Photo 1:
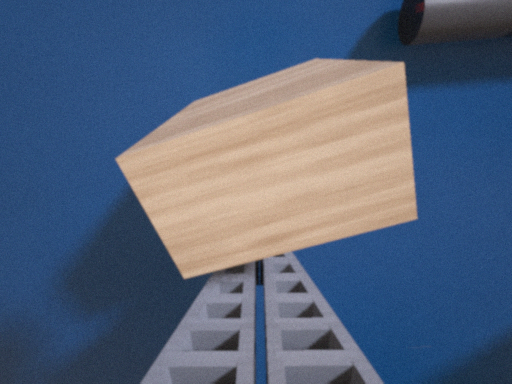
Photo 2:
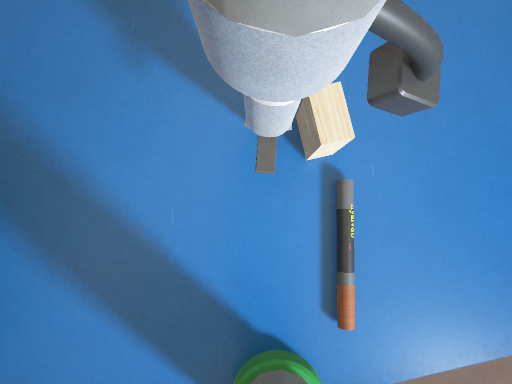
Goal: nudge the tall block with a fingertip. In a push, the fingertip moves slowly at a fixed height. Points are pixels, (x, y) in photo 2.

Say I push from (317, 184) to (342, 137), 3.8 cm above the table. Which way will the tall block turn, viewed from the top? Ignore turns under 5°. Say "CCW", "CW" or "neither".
CCW

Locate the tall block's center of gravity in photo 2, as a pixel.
(321, 125)
